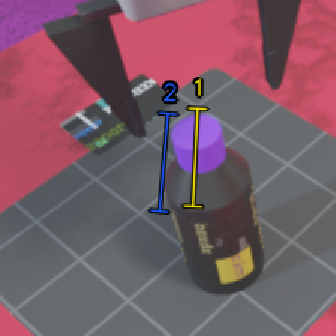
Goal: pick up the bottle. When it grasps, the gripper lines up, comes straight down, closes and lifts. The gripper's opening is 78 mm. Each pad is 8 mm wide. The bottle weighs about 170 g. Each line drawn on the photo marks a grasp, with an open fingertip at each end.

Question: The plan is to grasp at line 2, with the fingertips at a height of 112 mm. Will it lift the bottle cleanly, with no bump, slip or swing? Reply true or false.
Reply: false
